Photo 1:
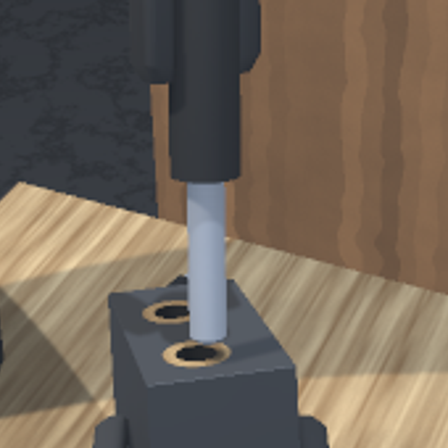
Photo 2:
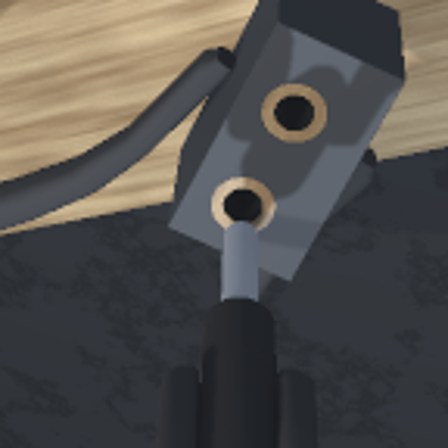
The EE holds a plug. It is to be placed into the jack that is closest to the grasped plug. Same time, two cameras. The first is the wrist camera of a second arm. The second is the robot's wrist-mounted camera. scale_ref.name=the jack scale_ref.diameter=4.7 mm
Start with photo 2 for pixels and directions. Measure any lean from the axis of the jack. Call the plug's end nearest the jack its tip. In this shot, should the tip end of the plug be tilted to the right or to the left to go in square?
It should be tilted to the right.

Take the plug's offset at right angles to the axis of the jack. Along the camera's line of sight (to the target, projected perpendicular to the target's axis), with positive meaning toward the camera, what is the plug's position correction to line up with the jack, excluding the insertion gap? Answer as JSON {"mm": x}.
{"mm": 2.4}

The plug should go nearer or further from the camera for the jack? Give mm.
Nearer, 2.4 mm.
